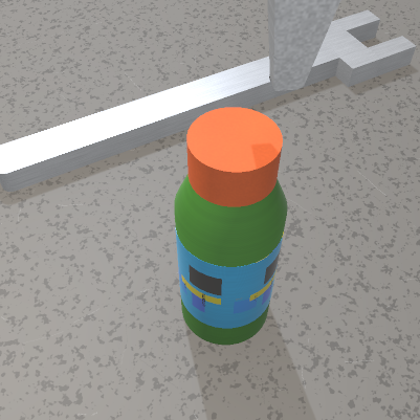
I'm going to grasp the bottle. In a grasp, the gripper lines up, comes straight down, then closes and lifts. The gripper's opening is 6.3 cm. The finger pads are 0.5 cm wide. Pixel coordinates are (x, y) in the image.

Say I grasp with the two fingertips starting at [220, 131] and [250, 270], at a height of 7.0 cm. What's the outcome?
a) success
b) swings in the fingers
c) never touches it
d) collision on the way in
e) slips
a
